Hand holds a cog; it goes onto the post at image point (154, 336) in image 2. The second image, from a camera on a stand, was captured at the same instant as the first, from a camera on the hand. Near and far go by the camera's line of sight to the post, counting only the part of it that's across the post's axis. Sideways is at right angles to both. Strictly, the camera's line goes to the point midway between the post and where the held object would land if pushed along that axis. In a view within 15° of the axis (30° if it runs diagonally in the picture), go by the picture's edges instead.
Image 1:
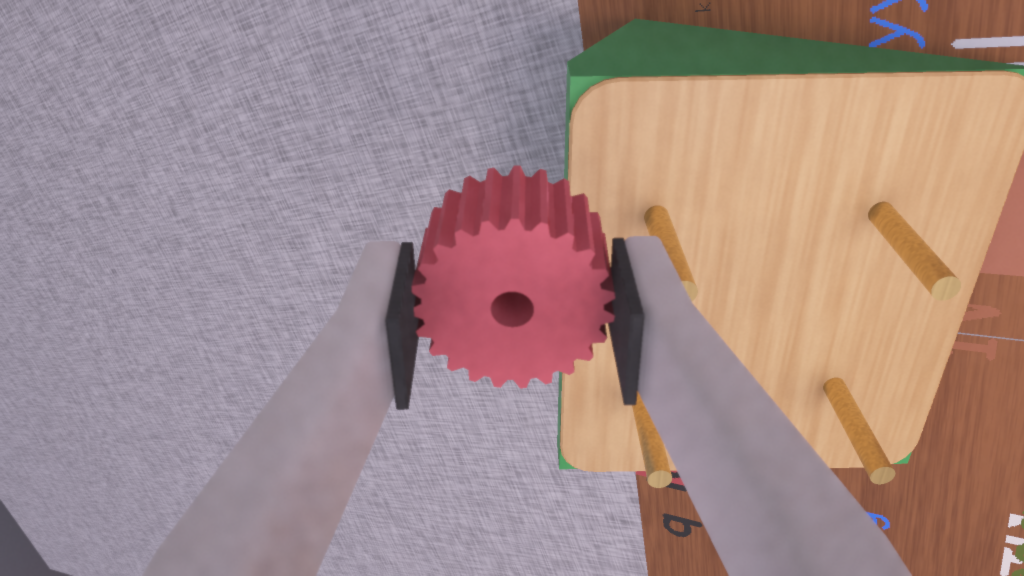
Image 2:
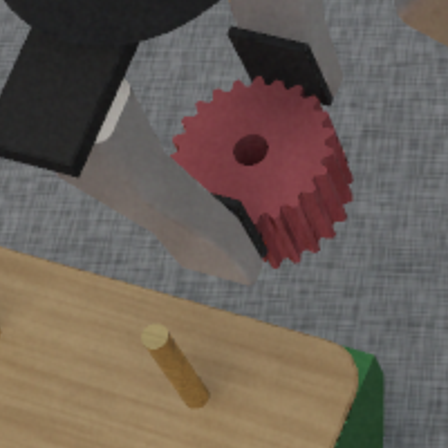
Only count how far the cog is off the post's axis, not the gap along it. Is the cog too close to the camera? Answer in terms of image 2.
No.
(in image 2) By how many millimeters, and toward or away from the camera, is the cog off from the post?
12 mm away from the camera.
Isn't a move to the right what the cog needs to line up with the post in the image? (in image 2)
No
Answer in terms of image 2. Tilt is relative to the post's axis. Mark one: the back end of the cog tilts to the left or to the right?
right
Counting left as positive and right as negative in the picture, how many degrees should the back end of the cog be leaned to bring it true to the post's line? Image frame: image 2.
2°
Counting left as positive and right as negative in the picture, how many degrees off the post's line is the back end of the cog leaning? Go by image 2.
-2°
